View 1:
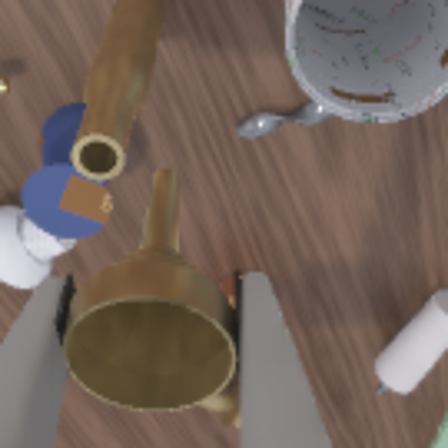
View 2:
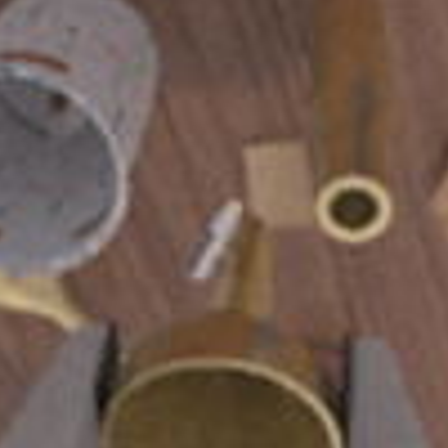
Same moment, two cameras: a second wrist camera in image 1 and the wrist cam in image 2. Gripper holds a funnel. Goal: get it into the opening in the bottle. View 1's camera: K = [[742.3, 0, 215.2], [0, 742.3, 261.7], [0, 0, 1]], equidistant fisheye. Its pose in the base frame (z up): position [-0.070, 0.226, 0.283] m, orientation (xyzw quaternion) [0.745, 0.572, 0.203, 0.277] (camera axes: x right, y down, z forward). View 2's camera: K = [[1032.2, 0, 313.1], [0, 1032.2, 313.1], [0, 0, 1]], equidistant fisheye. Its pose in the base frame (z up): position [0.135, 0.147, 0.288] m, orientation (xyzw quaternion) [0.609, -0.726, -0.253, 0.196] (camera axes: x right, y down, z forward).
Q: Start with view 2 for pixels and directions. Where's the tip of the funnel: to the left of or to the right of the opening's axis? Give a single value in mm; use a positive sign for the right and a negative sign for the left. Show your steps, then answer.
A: Tip at (252, 231), opening at (353, 209)
Gap along the axis ≈ 11.2 mm
Pushed straight in, it lands at (256, 201)
Its miss has a component of 98.0 px to the left
Scale that way ≈ 4.93 px/mm
Offset = 98.0 / 4.93 = 19.9 mm
Answer: -19.9

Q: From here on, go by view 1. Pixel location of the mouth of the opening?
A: (98, 157)

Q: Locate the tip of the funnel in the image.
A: (166, 180)

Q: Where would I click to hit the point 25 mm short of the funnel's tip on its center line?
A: (160, 240)

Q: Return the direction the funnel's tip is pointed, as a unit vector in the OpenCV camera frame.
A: [0.01, -0.66, 0.75]

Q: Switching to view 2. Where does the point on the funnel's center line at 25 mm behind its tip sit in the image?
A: (241, 306)

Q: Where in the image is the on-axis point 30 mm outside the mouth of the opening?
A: (355, 297)

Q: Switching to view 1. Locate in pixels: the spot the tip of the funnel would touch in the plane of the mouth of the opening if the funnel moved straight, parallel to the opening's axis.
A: (169, 157)

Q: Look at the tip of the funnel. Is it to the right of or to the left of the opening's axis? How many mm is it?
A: Right, 19.4 mm

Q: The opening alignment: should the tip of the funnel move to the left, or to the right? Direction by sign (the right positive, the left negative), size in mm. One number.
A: -19.4

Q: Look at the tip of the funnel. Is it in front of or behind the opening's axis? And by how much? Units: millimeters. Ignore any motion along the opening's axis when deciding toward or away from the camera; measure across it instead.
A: In front, 4.5 mm

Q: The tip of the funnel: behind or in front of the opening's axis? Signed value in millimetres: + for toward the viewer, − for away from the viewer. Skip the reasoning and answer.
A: 4.5
